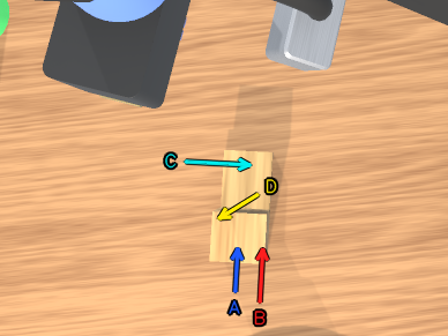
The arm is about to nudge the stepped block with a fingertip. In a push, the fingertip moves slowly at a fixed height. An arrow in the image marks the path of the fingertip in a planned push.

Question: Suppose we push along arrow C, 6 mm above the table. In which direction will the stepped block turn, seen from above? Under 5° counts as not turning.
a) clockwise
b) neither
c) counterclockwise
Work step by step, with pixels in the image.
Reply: The push goes from (186, 161) to (249, 164).
In the image, it goes mostly right.
The center of mass is at (242, 222).
The push's line passes above the center of mass.
Pushing right, above the center of mass, turns it clockwise.
Answer: a
